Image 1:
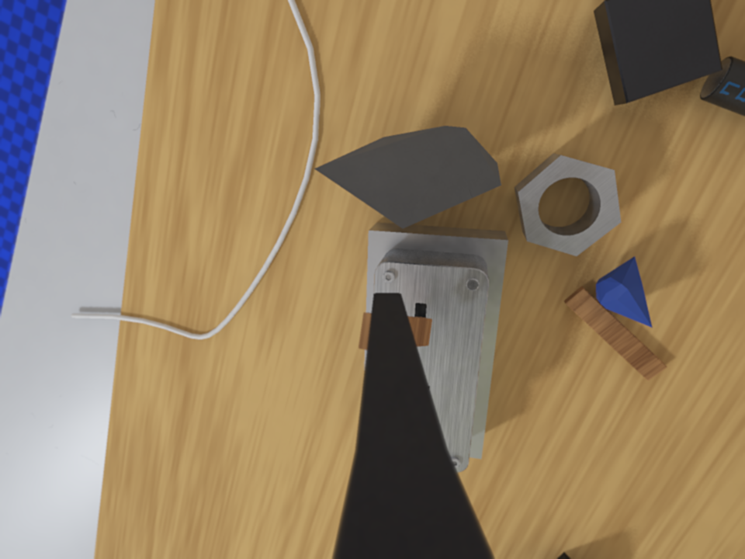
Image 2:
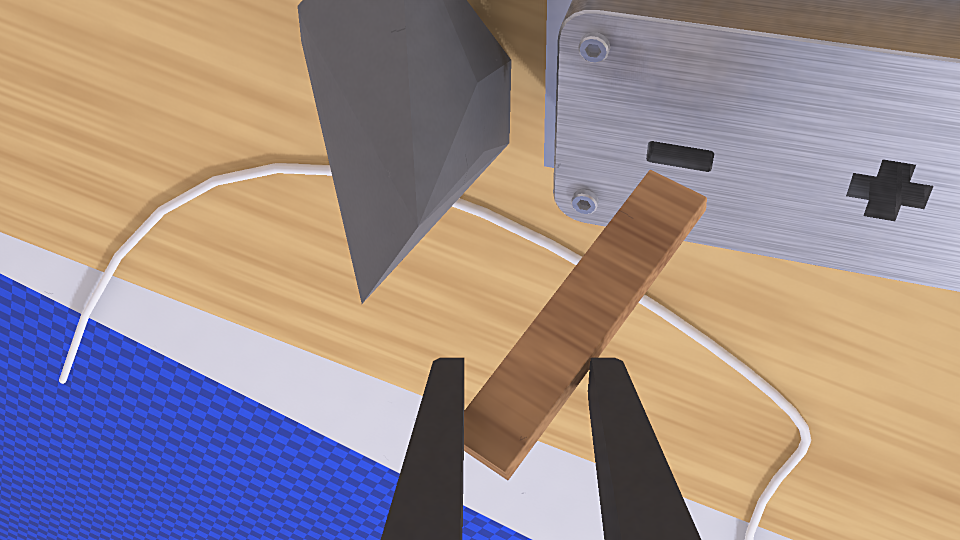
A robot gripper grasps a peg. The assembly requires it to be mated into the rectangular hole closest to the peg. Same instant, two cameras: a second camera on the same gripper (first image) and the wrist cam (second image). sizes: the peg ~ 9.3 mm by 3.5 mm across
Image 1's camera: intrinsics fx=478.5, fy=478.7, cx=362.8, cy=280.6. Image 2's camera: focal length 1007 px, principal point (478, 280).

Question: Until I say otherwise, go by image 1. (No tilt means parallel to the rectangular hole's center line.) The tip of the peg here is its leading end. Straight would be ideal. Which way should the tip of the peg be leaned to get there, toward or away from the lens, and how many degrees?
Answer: Toward the lens, 19°
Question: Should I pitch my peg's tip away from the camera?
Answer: No.
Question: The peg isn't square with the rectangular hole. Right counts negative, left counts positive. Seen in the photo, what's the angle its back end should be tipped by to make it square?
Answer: -18°
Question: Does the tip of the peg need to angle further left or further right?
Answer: Further left
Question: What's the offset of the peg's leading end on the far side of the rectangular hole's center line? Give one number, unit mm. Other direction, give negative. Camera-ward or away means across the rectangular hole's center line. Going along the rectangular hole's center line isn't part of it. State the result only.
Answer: 1
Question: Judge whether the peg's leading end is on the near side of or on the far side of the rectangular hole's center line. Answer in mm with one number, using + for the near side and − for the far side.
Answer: -1
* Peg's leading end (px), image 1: (425, 331)
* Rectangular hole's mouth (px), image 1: (420, 315)
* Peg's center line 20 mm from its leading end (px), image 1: (405, 331)
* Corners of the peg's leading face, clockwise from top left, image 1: (422, 317), (432, 318), (428, 346), (418, 344)
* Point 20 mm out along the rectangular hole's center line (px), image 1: (414, 338)
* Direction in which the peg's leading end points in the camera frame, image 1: [0.43, 0.10, 0.90]
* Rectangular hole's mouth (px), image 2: (679, 156)
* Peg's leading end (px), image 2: (677, 190)
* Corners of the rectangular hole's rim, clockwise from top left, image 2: (648, 140), (714, 151), (711, 172), (645, 161)
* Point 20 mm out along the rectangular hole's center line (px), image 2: (656, 247)
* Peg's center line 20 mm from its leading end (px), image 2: (598, 295)
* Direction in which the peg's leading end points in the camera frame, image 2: [0.60, -0.74, 0.32]
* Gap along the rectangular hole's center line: 11 mm
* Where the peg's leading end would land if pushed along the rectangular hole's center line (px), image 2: (689, 142)
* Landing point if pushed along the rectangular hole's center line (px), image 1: (428, 319)
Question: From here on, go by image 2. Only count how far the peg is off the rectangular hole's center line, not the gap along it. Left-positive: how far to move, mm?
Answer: 1 mm
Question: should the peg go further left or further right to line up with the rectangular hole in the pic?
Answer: further left
